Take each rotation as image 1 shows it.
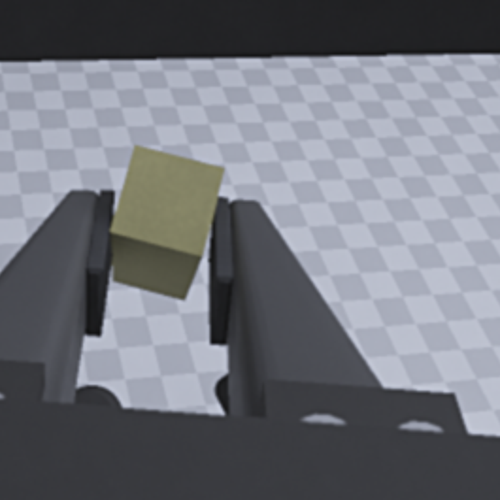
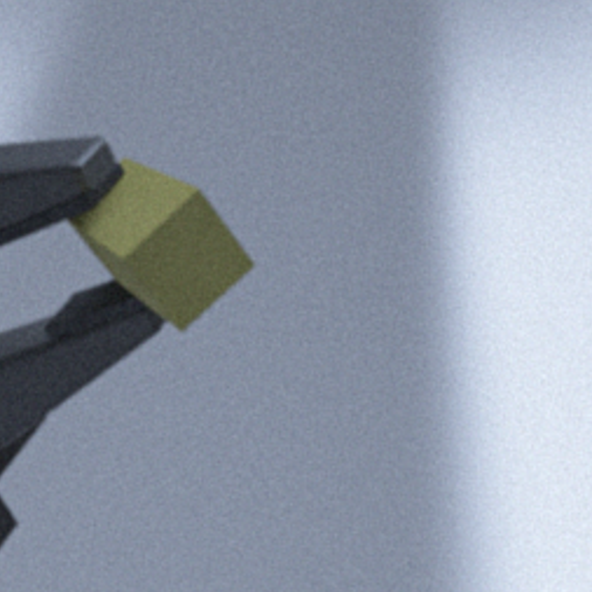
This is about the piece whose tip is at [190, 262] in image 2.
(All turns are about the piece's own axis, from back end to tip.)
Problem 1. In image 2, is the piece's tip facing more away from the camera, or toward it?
Toward
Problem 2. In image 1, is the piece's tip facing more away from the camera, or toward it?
Away
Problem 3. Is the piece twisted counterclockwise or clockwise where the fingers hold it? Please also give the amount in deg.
Clockwise, 11°
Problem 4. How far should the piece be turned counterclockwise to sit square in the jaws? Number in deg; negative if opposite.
11
